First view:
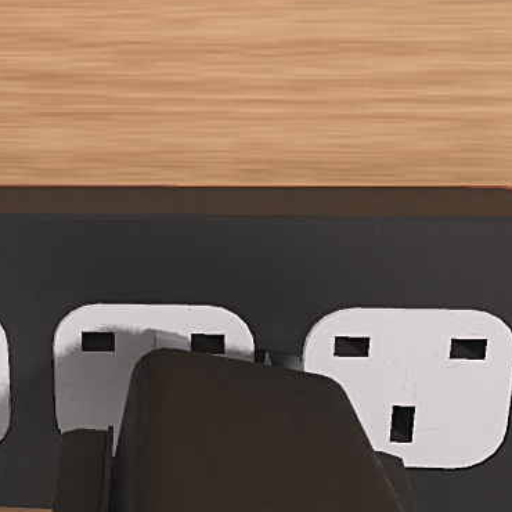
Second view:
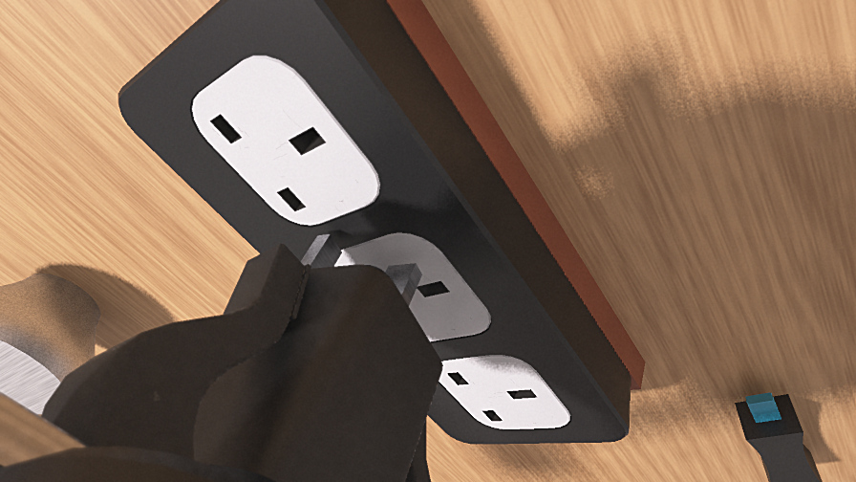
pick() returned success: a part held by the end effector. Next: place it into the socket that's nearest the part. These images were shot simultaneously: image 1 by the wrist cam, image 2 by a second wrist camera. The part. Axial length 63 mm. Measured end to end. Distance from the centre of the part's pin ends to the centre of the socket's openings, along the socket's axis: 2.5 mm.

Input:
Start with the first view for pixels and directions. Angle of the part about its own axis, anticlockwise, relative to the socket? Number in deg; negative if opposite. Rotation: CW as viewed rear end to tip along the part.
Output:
-10.9
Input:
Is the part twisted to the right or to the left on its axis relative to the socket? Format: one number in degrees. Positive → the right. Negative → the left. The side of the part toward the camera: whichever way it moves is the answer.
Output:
10.9
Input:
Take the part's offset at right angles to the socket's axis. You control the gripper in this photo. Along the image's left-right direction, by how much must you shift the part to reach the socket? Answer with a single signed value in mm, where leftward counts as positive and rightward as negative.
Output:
+12.3 mm
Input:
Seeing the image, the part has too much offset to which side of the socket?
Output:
The right
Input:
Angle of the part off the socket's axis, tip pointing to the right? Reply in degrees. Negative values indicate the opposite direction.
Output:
-1.5
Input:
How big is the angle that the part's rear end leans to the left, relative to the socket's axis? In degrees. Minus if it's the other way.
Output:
-1.5
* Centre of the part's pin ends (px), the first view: (214,393)
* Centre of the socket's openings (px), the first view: (152,384)
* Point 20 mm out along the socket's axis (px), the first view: (152,444)
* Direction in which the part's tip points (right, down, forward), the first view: [0.06, -0.26, 0.96]
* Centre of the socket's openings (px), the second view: (410,294)
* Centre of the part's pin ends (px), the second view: (381,270)
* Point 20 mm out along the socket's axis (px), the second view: (385,356)
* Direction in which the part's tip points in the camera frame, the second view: [0.30, -0.67, 0.68]
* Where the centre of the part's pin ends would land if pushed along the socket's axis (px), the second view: (384,263)
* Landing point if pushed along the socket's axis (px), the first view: (213,386)
